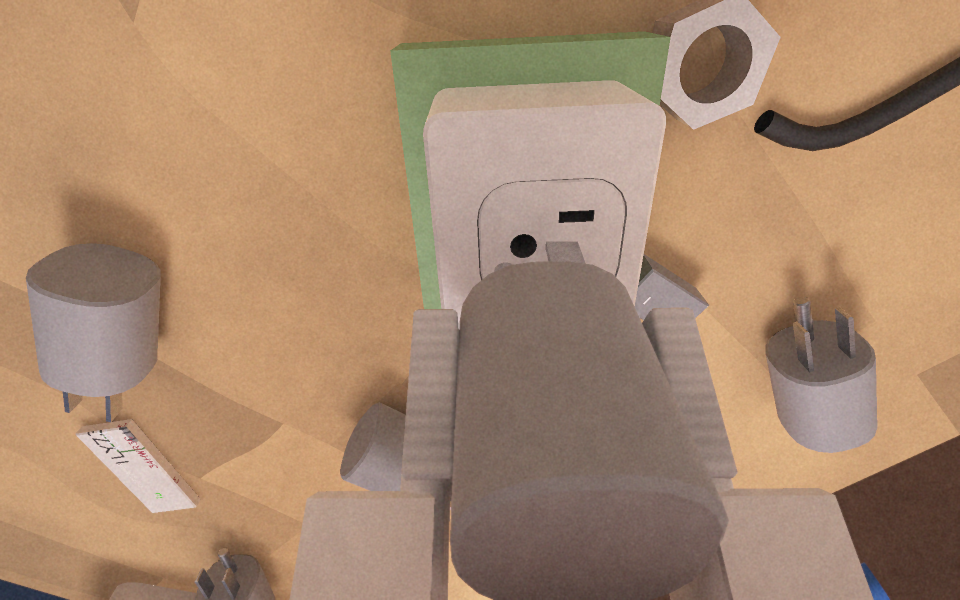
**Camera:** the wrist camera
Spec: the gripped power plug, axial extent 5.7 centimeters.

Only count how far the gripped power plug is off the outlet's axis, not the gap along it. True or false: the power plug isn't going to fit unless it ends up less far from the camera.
True
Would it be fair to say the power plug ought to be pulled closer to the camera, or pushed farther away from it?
pulled
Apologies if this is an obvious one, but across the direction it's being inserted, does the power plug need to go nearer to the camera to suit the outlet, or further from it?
nearer
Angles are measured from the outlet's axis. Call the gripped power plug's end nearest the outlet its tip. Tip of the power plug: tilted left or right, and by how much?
Right by 2°
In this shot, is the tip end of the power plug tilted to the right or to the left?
It's tilted to the right.
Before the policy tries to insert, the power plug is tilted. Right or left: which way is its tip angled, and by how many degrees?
Right, 2 degrees
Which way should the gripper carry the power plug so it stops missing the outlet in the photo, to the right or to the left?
It should carry it to the right.
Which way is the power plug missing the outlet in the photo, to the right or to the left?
It's missing it to the left.
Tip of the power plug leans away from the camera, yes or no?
No
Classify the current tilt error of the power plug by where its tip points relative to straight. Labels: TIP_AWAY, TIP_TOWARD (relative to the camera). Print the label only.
TIP_TOWARD
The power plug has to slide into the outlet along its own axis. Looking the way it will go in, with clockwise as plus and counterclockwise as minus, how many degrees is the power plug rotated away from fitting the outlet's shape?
+2°
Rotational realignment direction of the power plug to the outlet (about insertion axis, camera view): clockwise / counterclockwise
counterclockwise
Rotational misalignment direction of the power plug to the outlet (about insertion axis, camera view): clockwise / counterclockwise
clockwise
